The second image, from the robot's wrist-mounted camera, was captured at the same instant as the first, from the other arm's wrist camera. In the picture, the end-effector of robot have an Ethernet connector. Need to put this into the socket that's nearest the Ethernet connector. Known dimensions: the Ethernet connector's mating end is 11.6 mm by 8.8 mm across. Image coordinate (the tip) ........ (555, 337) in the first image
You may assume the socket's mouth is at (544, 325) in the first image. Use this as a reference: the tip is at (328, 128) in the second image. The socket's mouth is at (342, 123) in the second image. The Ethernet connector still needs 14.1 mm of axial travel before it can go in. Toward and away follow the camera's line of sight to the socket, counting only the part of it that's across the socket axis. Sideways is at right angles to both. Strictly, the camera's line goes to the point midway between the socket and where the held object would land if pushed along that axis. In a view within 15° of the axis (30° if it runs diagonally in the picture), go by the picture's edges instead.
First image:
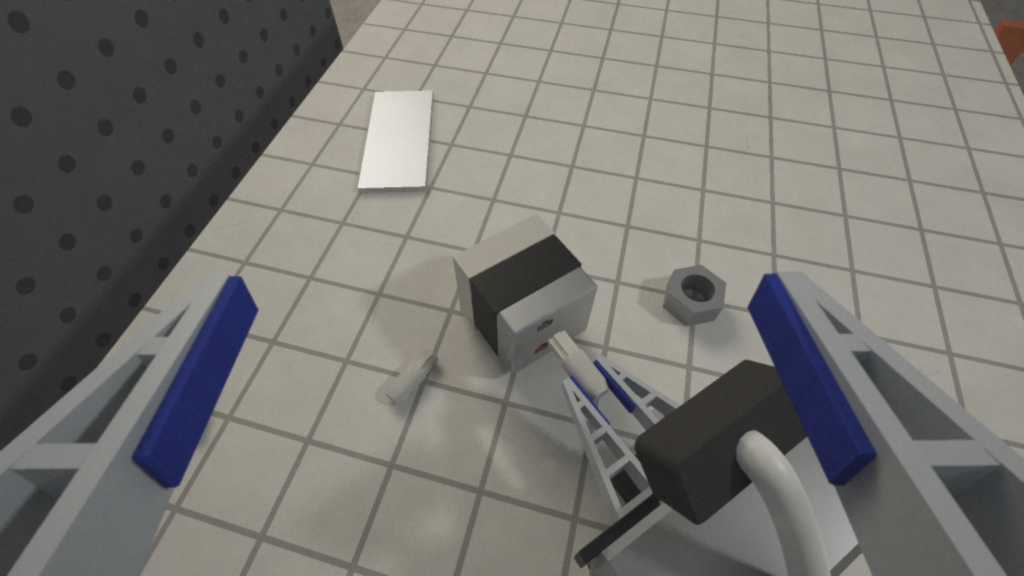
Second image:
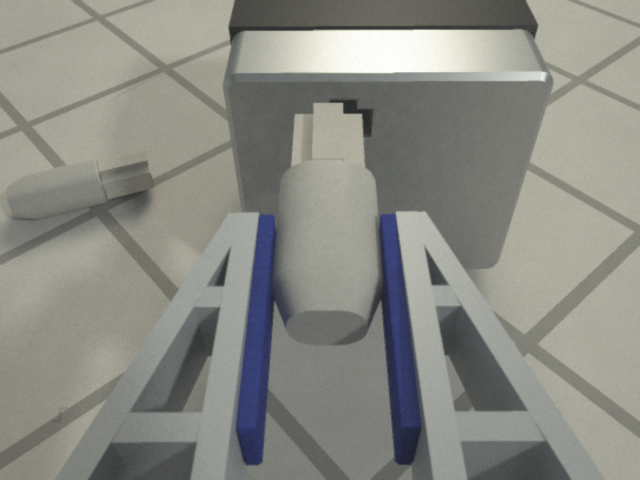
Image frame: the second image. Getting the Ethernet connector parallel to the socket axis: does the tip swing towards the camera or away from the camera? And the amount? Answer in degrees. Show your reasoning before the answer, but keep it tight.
Tip at (328, 128)
30 mm back along its center line: (327, 257)
If it were straight, that would be at (328, 255)
The difference has a component of 2.2 px away from the camera
At about 4.62 px/mm, that's 2.2 / 4.62 = 0.5 mm
Its back end leans asin(0.5 / 30) = 1° that way, so its tip points towards the camera
Final answer: away, 1°

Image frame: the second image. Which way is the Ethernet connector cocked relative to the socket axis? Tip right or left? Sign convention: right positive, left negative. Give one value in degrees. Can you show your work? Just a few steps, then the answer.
Tip at (328, 128)
30 mm back along its center line: (327, 257)
If it were straight, that would be at (328, 255)
The difference has a component of 1.1 px left
At about 6.99 px/mm, that's 1.1 / 6.99 = 0.2 mm
Its back end leans asin(0.2 / 30) = 0° that way
Final answer: 0

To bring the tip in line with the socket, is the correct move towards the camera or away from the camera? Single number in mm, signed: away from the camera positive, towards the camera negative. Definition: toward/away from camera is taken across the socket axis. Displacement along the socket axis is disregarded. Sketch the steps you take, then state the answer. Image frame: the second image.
The second image: tip at (328, 128), socket at (342, 123)
The first image: tip at (555, 337), socket at (544, 325)
Let g be the gap along the axis, d the offset away from the second image's camera, and s the offset to the right in the second image
s ≈ -2.8 mm
In the second image it looks 0.7 mm out along the axis: 0.59 g + 0.81 d + 0.02 s = 0.7
In the first image it looks 9.6 mm out along the axis: 0.93 g + 0.34 d + 0.12 s = 9.6
Solving: g = 14.1 mm, d = -9.3 mm
Final answer: 9.3
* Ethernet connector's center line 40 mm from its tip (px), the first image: (598, 392)
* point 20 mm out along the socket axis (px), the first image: (564, 349)
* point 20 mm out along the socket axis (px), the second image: (344, 189)
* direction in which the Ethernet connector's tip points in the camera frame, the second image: [0.01, -0.73, 0.68]
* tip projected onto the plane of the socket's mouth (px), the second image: (328, 84)
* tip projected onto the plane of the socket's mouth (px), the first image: (541, 320)

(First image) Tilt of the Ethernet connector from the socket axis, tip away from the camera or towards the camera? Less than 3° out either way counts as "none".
none
